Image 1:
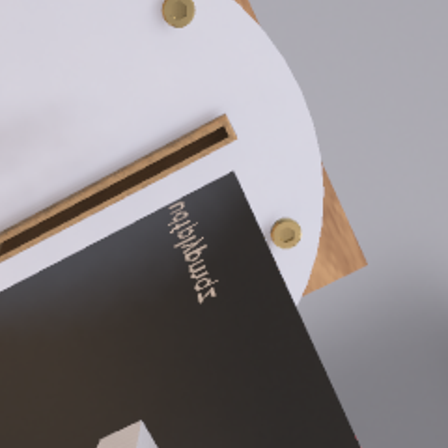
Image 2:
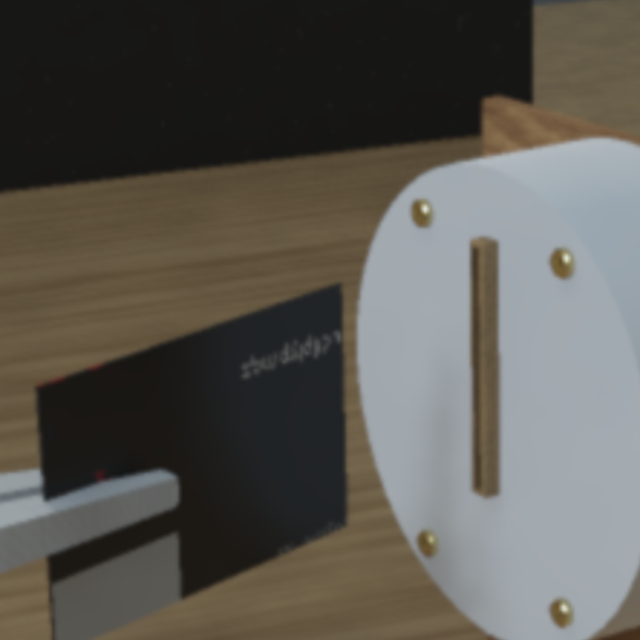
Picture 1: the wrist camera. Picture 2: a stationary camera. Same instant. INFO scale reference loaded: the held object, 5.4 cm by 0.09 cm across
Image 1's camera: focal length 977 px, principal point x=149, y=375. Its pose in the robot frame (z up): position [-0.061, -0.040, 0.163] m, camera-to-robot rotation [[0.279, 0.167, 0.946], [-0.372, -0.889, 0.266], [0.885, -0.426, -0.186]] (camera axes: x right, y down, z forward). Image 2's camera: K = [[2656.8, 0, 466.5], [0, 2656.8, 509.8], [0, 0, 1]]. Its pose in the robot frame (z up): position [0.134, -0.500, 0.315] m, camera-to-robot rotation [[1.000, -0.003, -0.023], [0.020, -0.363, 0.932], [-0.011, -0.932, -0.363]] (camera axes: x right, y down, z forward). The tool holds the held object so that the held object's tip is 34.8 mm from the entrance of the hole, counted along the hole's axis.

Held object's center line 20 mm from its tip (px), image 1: x=107, y=306
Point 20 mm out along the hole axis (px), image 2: x=400, y=388
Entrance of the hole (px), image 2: x=476, y=371
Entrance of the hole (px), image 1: x=106, y=194

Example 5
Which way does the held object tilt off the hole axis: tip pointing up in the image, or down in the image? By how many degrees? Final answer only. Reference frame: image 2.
6° up

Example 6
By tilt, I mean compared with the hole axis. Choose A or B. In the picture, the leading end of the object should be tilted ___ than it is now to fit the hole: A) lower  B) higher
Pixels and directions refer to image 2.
A
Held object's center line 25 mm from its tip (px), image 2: x=264, y=437
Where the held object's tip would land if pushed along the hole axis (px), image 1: x=104, y=197
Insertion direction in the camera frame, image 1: [0.00, -0.40, 0.92]
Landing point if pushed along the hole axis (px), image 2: x=477, y=374
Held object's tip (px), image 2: x=344, y=406

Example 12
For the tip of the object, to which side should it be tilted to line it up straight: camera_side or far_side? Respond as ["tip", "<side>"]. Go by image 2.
["tip", "camera_side"]

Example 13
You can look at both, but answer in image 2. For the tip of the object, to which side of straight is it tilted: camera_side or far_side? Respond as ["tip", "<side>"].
["tip", "far_side"]
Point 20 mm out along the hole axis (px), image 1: x=102, y=218
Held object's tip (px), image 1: x=96, y=243

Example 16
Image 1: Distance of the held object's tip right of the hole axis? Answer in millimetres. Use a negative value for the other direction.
-0.4
